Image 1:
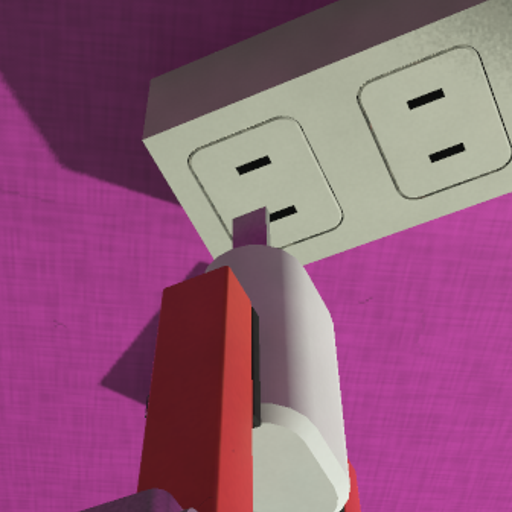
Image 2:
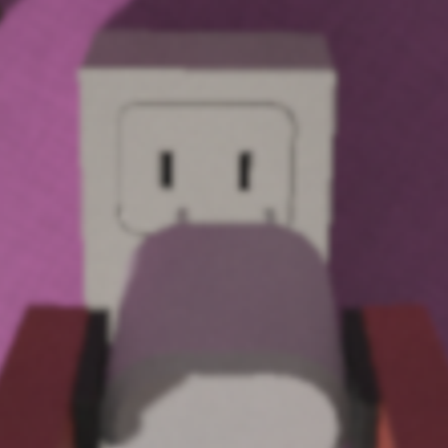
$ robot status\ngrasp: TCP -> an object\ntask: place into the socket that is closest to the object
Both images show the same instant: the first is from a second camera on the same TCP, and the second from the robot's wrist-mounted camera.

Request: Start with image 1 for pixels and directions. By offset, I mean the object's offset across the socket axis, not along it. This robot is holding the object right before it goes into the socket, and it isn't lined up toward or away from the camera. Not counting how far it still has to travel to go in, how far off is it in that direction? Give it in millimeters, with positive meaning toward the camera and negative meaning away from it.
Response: +3.4 mm

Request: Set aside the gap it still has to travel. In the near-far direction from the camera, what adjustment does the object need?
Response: Move it farther from the camera.

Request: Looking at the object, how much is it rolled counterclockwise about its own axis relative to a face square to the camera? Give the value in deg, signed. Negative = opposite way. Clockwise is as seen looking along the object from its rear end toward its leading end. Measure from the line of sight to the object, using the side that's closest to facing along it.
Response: 23.2

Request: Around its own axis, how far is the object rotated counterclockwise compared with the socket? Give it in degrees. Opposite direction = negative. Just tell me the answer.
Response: 0.8
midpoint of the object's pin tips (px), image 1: (266, 240)
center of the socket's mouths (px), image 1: (267, 190)
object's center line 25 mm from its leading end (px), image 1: (269, 335)
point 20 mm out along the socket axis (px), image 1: (269, 253)
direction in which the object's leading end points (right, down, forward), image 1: [0.00, -0.62, 0.78]
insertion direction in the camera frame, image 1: [0.00, -0.62, 0.78]
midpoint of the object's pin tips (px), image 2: (226, 227)
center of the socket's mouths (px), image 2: (205, 170)
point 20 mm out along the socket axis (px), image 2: (203, 219)
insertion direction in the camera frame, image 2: [0.00, -0.29, 0.96]
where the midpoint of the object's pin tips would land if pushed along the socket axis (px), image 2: (226, 175)
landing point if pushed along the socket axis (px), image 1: (264, 176)
